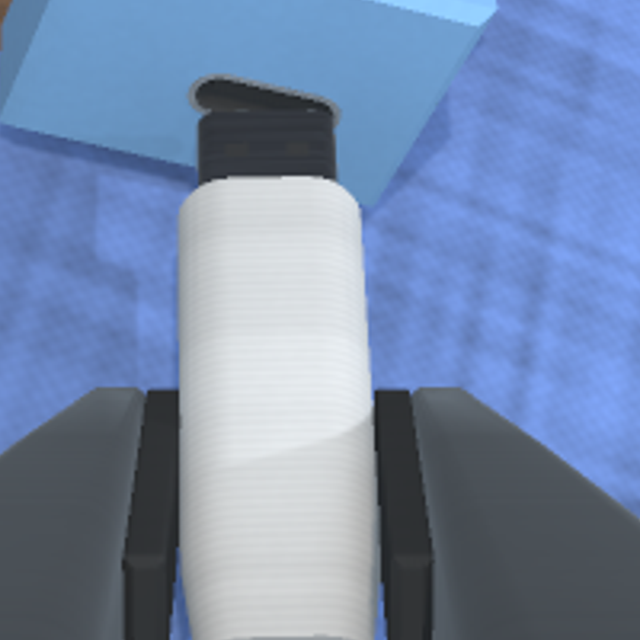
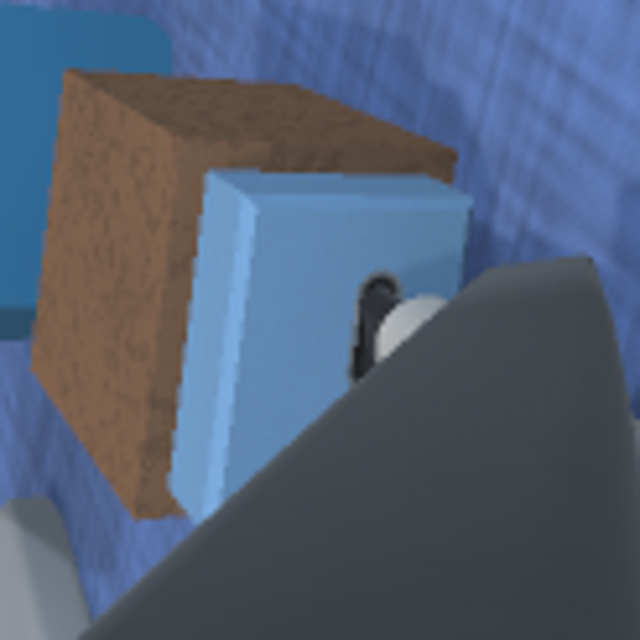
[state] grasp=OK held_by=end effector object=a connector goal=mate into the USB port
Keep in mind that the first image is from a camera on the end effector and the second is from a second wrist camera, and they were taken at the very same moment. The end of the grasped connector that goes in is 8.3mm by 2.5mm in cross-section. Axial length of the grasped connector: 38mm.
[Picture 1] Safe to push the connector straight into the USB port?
No. Roll the connector 21° clockwise, as seen from its rear end. Then push it straight in.
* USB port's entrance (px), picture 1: (264, 105)
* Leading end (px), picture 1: (265, 121)
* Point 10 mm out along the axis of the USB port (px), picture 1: (269, 233)
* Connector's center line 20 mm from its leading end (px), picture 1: (275, 390)
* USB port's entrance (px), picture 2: (374, 332)
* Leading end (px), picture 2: (381, 337)
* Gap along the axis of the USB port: 1.3 mm
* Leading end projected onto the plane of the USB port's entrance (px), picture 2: (374, 332)
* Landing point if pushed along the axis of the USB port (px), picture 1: (265, 105)
